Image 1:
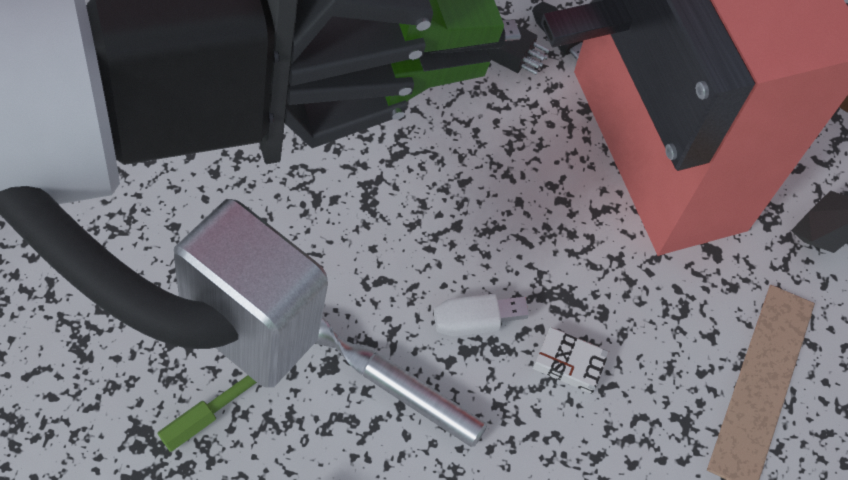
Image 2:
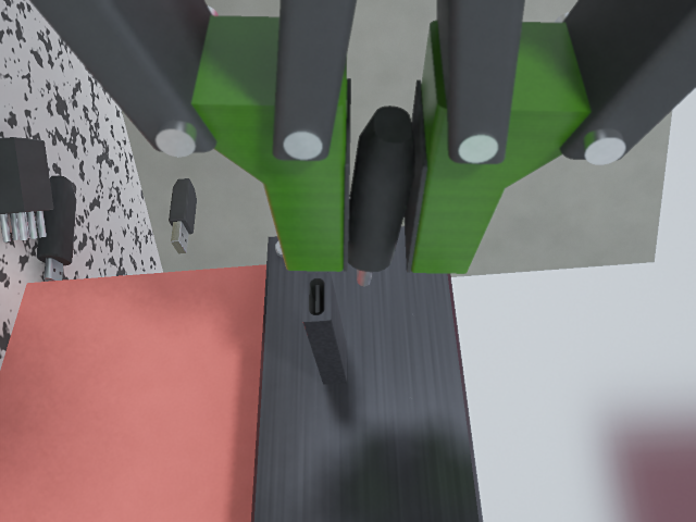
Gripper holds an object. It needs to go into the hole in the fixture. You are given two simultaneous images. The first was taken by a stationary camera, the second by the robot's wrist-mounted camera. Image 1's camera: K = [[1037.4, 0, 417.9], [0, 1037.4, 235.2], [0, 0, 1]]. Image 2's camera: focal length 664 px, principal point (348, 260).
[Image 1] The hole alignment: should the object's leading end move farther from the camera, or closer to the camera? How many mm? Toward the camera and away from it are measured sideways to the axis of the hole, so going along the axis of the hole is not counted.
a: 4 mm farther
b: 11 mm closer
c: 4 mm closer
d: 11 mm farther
d
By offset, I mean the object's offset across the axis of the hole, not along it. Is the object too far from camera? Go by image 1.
No
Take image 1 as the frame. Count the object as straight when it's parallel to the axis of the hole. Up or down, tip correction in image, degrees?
Up 7°
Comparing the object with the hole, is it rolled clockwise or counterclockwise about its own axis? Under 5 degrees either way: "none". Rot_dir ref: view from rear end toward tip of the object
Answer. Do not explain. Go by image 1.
none
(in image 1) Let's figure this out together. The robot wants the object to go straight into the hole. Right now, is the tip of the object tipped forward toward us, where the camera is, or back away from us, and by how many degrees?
Back away from us, 9 degrees.
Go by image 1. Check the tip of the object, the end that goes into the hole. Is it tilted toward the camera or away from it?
Away from it
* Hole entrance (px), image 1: (547, 30)
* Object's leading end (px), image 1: (516, 29)
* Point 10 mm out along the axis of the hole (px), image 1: (522, 36)
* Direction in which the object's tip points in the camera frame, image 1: [0.93, -0.14, 0.35]
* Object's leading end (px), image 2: (363, 268)
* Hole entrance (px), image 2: (316, 296)
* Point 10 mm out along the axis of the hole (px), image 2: (309, 269)
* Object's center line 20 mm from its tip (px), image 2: (378, 195)
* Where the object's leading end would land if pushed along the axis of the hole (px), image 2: (369, 309)
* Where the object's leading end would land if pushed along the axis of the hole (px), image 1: (556, 20)
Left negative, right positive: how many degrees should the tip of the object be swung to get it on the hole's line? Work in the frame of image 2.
12°
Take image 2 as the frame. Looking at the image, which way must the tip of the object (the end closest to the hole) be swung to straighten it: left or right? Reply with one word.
right
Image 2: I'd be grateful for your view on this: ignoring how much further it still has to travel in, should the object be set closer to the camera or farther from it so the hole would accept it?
farther
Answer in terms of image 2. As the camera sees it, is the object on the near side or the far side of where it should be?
the near side
